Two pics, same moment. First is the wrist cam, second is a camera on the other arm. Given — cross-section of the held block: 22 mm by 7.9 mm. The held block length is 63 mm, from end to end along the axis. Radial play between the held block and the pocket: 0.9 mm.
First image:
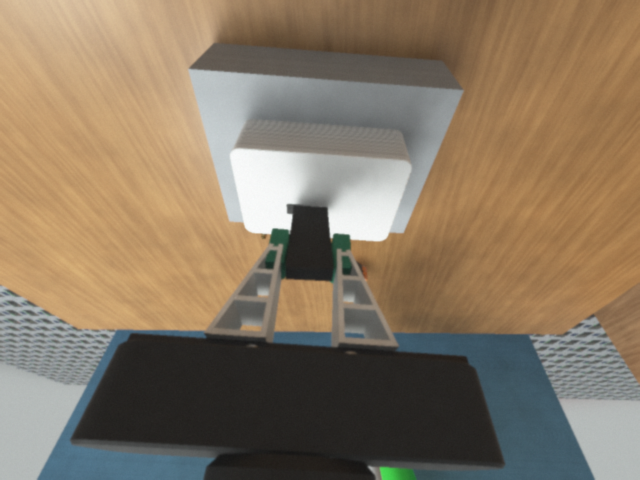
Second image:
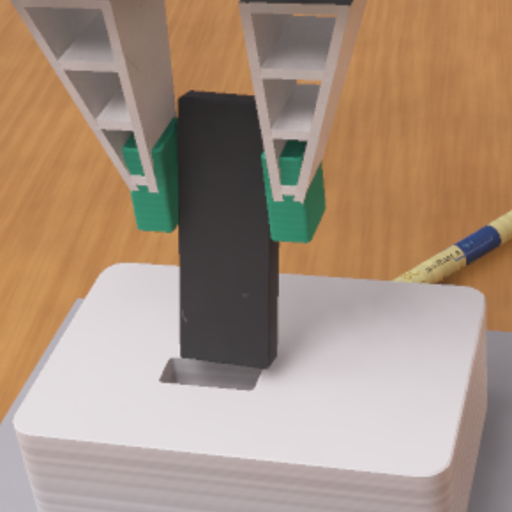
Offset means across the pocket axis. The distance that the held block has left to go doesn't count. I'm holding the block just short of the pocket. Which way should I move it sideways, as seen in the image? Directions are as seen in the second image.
Left.

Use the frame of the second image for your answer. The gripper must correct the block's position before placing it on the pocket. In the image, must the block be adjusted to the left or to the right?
To the left

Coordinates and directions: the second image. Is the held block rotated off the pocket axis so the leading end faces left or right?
Left

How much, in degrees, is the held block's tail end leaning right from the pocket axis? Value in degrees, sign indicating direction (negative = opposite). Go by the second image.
+8.4

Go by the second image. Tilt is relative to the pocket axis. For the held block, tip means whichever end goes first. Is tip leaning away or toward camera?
toward

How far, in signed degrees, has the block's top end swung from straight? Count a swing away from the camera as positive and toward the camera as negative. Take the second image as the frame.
+13.9°

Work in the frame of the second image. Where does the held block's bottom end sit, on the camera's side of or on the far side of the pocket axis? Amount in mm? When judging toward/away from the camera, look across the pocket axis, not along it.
1 mm to the far side
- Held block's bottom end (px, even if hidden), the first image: (310, 211)
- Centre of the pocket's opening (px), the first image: (304, 210)
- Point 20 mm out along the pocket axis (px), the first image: (301, 232)
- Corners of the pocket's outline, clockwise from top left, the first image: (286, 203), (322, 205), (321, 216), (286, 214)
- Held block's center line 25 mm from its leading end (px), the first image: (310, 231)
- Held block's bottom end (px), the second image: (228, 358)
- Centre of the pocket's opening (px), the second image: (211, 373)
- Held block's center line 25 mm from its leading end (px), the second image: (229, 259)
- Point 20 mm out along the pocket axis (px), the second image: (199, 306)
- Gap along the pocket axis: 3 mm
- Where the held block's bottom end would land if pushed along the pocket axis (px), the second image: (230, 368)
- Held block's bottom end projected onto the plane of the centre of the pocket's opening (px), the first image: (310, 207)
